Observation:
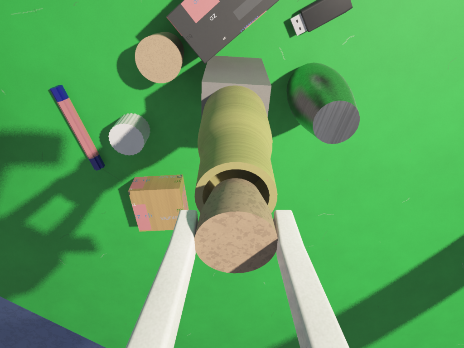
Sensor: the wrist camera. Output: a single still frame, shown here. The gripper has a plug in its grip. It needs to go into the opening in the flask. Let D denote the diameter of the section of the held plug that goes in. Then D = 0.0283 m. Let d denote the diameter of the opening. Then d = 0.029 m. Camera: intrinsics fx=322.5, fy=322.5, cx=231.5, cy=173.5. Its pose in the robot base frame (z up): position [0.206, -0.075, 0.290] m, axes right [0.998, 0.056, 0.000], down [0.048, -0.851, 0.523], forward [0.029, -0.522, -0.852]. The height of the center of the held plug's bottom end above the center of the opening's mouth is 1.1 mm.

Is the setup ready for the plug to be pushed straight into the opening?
Yes. It's lined up and straight, so guide it straight in.
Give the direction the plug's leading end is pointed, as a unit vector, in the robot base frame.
[0.00, 0.00, -1.00]
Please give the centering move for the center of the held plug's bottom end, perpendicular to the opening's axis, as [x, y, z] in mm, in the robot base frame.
[0.3, 0.0, 0.0]
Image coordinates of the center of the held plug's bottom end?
[235, 199]
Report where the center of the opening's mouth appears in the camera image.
[235, 198]
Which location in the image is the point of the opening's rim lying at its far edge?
[236, 223]
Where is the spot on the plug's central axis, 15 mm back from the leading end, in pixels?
[235, 222]
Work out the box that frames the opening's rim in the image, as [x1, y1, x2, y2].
[202, 169, 269, 223]
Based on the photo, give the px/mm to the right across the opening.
2.3
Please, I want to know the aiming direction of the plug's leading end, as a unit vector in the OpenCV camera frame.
[0.00, -0.53, 0.85]
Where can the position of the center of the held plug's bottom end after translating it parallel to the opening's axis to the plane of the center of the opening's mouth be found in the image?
[235, 198]
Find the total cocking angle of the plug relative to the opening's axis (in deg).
0
